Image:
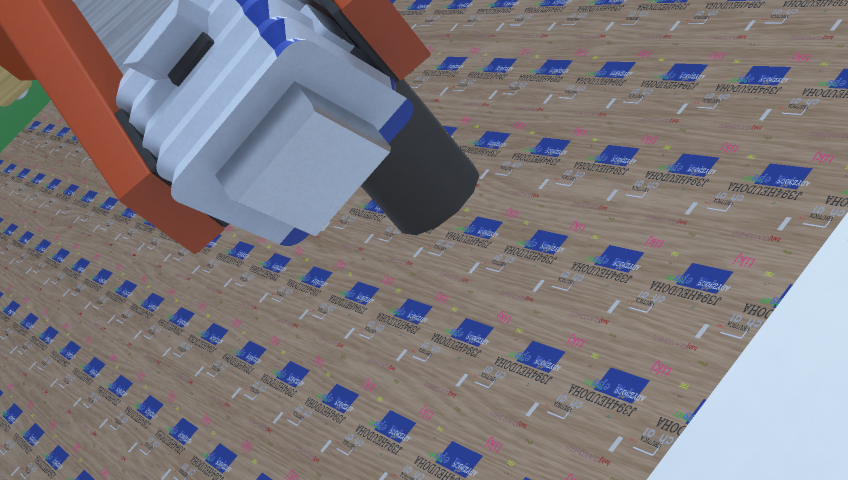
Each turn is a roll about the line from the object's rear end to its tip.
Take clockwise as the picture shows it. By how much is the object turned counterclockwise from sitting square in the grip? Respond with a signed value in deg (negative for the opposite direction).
13

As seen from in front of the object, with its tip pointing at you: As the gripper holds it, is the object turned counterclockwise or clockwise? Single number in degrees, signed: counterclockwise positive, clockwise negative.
13

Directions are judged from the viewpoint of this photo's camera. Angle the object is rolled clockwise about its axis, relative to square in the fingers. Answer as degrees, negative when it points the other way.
-13

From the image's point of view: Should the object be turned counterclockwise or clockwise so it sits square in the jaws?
clockwise
